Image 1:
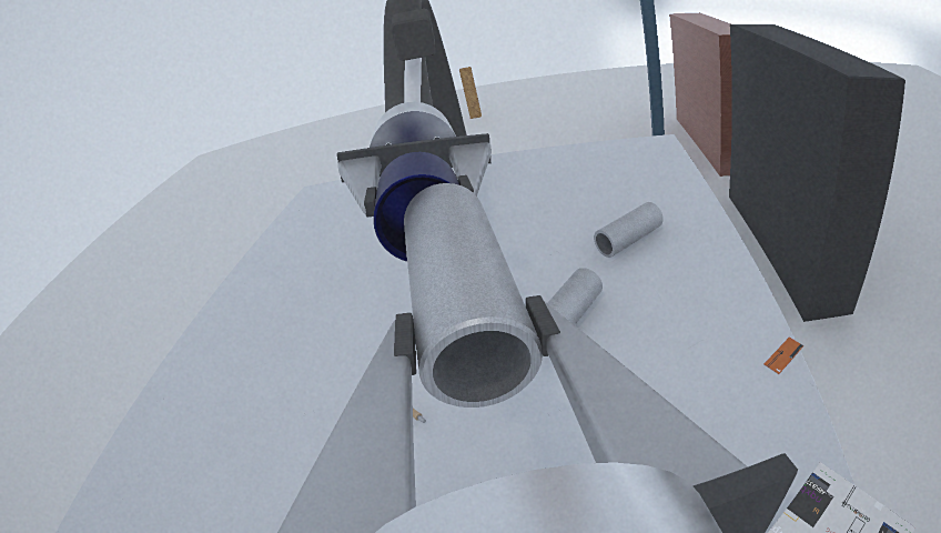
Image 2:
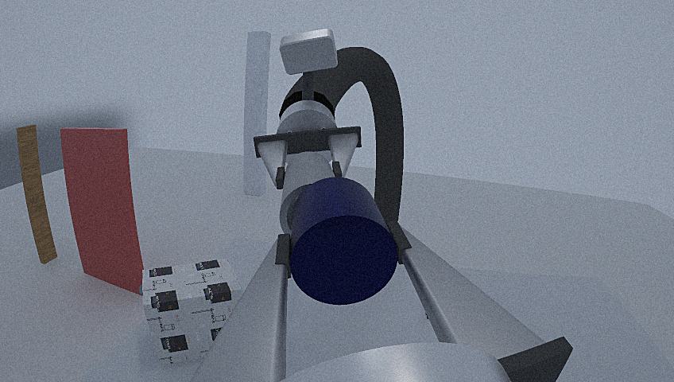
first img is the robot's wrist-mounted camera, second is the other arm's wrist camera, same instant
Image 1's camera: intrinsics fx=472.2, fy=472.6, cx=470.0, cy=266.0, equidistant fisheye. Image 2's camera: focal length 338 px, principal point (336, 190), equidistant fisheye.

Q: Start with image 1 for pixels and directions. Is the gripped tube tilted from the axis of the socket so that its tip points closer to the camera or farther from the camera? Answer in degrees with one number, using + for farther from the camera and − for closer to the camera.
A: -5
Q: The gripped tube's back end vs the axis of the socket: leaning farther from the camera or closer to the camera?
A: farther
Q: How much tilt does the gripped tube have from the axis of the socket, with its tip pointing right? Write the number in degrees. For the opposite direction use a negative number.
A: -1
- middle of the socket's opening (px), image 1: (421, 220)
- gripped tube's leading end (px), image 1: (444, 220)
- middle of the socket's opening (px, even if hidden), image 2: (334, 217)
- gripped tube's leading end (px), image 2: (314, 217)
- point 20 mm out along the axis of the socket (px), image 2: (331, 201)
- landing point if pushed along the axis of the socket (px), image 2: (314, 219)
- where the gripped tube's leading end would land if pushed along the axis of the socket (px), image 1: (444, 218)
